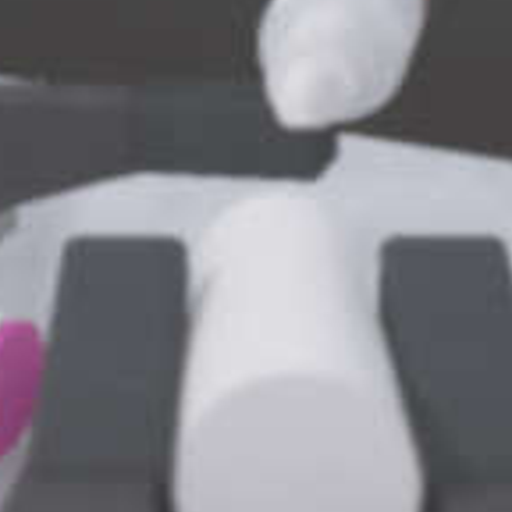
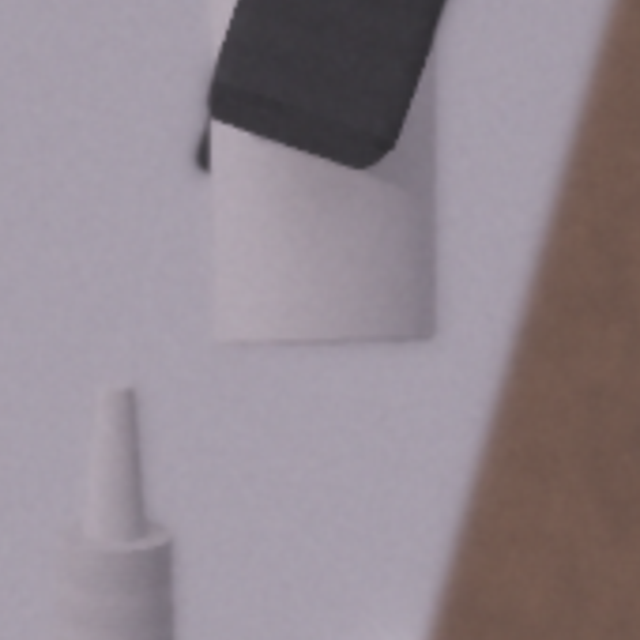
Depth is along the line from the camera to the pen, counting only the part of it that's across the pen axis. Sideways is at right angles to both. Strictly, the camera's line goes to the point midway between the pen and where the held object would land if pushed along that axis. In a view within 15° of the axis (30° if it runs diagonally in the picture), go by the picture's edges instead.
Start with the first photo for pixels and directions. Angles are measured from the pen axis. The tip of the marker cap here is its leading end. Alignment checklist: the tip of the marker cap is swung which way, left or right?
left
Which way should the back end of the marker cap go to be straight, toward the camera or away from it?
Away from the camera, by 6.6°.
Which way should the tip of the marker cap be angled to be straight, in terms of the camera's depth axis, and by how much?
Toward the camera, 6.6°
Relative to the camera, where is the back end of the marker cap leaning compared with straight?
Toward the camera
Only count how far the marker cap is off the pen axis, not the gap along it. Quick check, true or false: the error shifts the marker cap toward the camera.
False
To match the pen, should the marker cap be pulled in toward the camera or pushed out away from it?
Pulled in
